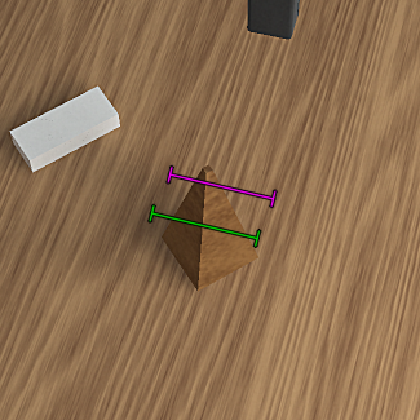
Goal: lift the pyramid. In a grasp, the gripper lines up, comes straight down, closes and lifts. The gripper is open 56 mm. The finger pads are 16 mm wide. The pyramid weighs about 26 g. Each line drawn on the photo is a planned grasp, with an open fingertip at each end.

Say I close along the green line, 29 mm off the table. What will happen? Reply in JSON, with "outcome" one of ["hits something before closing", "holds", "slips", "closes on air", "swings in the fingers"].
{"outcome": "holds"}
